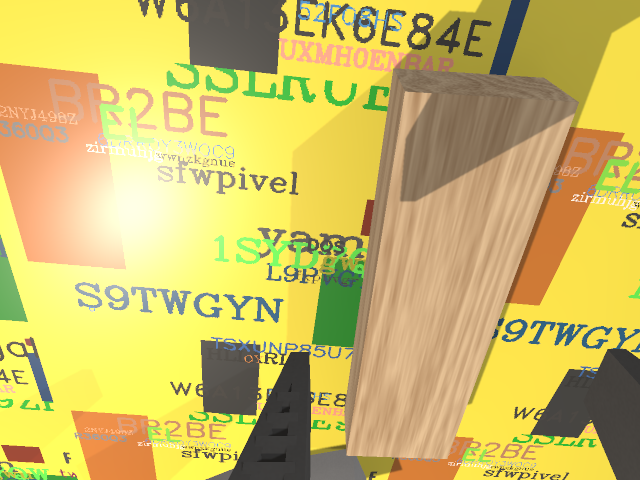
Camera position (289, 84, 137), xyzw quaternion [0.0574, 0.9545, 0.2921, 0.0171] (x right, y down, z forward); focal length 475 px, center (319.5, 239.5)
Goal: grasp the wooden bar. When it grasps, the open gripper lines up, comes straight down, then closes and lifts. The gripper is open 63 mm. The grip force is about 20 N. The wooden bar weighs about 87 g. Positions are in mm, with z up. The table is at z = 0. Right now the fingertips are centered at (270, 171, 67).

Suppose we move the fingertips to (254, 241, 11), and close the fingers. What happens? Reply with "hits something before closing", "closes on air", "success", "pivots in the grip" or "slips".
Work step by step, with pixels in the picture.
Open fingertips: (375, 378) and (533, 377)
Their height above the table: 11 mm
Way in: a finger hits the wooden bar at (379, 385).
Answer: hits something before closing

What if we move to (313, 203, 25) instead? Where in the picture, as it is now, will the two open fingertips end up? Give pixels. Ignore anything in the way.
(197, 351) and (383, 350)

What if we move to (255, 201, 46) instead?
(375, 382) and (592, 381)

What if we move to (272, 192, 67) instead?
(313, 435) and (569, 433)

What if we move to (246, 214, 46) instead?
(406, 408) and (612, 407)

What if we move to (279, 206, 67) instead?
(292, 469) and (531, 467)

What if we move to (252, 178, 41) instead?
(379, 313) and (611, 311)
